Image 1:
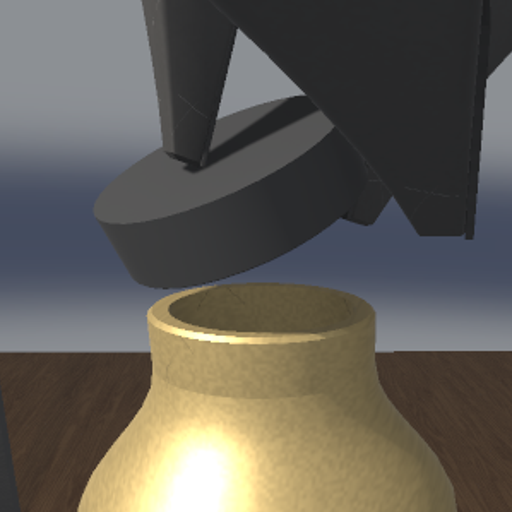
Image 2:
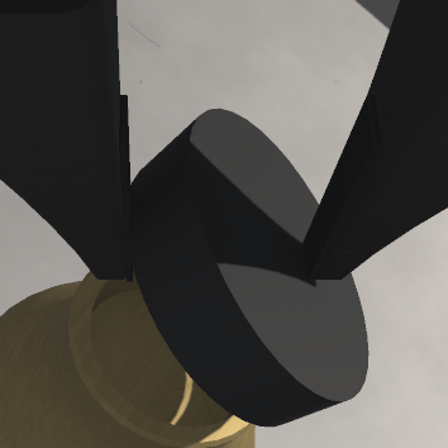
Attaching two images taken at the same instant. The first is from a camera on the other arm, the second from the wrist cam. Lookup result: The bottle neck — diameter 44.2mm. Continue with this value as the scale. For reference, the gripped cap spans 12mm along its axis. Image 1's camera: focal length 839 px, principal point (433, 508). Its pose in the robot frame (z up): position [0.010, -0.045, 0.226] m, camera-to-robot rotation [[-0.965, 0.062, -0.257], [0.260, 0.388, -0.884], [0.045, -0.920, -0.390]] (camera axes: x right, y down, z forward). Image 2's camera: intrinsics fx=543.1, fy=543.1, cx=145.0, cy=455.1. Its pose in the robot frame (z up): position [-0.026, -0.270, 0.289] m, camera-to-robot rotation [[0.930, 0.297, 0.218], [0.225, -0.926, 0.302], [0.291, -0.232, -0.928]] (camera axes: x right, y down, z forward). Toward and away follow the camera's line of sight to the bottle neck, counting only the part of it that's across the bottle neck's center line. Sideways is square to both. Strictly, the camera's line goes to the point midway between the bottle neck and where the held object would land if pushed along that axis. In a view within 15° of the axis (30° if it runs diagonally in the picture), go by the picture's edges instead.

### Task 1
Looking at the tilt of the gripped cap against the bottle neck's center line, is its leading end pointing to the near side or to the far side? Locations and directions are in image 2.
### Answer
near side

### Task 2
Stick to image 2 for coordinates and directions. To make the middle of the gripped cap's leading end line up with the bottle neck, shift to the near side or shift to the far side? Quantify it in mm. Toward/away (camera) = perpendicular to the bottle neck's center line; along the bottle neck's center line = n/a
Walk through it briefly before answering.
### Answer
Image 2: leading end at (229, 293), bottle neck at (180, 340)
Image 1: leading end at (248, 218), bottle neck at (263, 307)
Let g be the gap along the axis, d the offset away from image 2's camera, and s the offset to the right in image 2
s ≈ 1.6 mm
In image 2 it looks 11.2 mm out along the axis: 0.61 g + 0.79 d - 0.01 s = 11.2
In image 1 it looks 16.0 mm out along the axis: 0.97 g - 0.23 d + 0.08 s = 16.0
Solving: g = 16.7 mm, d = 1.3 mm
So: near side, 1.3 mm
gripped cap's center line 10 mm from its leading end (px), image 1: (223, 167)
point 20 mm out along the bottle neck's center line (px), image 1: (258, 199)
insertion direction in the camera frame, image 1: [-0.04, 0.89, 0.46]
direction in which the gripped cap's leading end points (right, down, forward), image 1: [0.30, 0.70, 0.64]
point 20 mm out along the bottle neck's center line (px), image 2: (227, 281)
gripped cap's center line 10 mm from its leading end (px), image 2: (280, 263)
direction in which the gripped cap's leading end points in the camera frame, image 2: [-0.69, 0.28, 0.67]
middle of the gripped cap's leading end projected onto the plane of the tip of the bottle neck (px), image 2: (190, 341)
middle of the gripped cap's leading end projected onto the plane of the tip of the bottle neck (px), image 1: (253, 308)

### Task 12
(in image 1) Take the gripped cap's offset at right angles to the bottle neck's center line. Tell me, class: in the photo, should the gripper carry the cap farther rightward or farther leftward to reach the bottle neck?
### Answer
It should carry it farther rightward.
